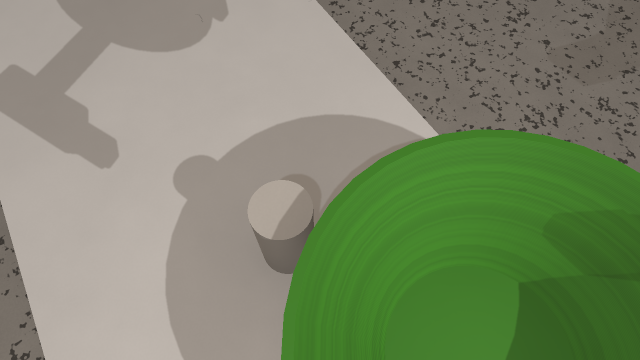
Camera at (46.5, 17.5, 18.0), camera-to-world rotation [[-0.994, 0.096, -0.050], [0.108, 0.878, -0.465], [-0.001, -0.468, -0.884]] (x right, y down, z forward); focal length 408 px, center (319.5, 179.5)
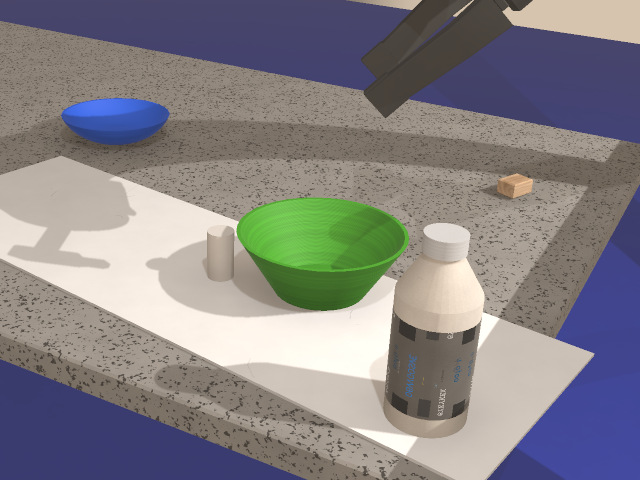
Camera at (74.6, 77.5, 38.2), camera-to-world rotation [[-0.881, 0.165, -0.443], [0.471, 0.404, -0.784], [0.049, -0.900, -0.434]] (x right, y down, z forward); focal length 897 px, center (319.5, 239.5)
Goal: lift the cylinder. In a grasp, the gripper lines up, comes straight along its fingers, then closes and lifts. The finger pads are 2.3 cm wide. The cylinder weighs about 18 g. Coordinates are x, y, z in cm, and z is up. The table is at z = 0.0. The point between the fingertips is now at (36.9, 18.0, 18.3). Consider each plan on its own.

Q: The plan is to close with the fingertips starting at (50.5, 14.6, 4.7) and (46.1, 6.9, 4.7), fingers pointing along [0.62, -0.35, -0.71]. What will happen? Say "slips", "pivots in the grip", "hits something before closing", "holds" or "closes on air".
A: holds

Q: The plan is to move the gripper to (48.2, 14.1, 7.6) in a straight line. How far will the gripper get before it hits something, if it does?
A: All the way

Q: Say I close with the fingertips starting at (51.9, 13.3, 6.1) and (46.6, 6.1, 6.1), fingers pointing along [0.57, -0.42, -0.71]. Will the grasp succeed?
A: No.
